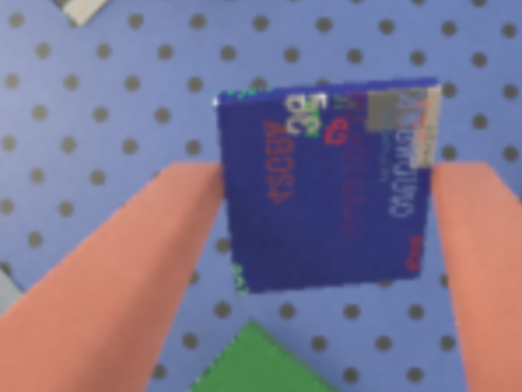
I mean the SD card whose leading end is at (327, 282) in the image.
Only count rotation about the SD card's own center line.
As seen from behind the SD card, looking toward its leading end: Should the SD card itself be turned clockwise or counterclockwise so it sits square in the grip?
Clockwise
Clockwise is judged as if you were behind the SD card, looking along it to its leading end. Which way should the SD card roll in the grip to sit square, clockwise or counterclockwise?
Clockwise
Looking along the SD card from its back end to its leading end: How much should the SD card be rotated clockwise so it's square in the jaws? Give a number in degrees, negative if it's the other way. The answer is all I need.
8.8
